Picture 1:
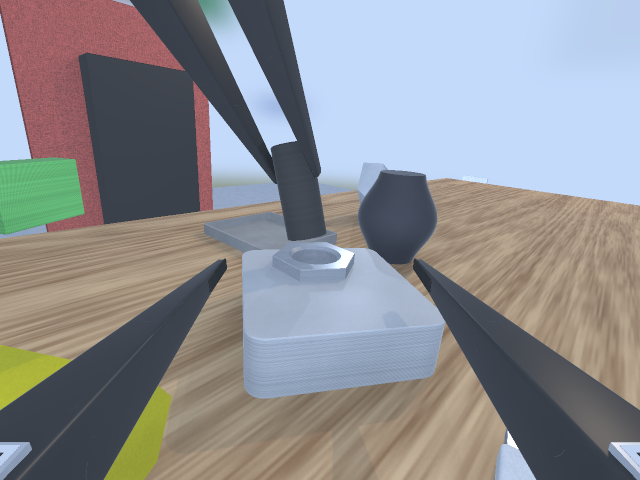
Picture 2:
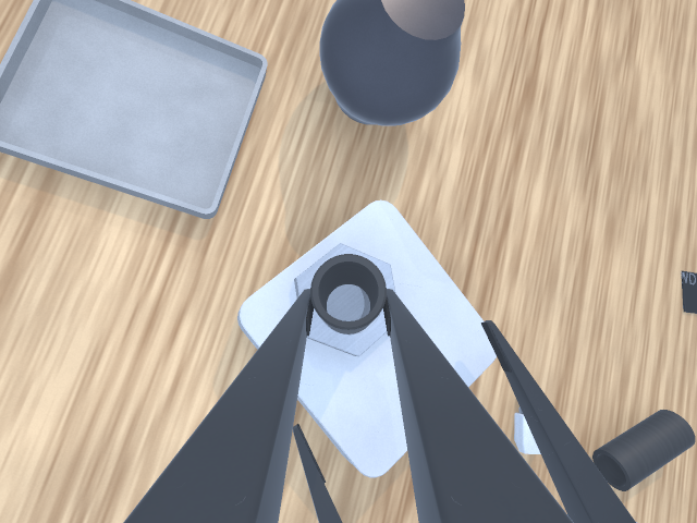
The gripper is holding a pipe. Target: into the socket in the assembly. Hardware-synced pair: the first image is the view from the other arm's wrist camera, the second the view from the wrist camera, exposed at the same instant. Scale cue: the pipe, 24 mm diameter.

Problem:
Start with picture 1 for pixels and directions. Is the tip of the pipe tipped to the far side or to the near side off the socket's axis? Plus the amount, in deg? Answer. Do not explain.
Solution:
Near side, 8 degrees
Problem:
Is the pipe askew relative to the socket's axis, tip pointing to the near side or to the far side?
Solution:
Near side
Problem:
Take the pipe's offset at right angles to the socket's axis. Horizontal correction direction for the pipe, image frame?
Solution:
right
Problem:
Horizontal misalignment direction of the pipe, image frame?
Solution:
left
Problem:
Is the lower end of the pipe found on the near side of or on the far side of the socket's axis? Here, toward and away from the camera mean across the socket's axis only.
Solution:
Near side
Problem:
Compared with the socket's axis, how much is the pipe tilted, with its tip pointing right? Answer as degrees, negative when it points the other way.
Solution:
13
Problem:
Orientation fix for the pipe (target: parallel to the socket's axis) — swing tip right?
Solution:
No
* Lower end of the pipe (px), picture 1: [307, 235]
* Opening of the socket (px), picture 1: [315, 254]
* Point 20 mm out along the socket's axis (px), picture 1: [317, 223]
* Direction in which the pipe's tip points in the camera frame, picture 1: [0.17, 0.97, 0.18]
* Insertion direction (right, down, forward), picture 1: [-0.07, 0.95, 0.32]
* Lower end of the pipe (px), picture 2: [348, 306]
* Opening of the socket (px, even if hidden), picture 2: [349, 298]
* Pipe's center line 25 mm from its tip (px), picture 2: [348, 300]
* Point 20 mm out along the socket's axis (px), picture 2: [362, 295]
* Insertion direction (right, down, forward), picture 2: [-0.26, 0.16, 0.95]
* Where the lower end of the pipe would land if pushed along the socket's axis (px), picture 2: [341, 307]
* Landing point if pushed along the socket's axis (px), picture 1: [306, 254]
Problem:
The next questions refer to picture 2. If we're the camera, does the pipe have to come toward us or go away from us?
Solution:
away from us
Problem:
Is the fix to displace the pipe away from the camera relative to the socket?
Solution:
Yes
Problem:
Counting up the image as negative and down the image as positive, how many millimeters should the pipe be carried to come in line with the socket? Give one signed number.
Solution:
-2.9 mm
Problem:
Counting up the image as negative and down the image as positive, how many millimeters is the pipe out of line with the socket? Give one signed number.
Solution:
+2.9 mm
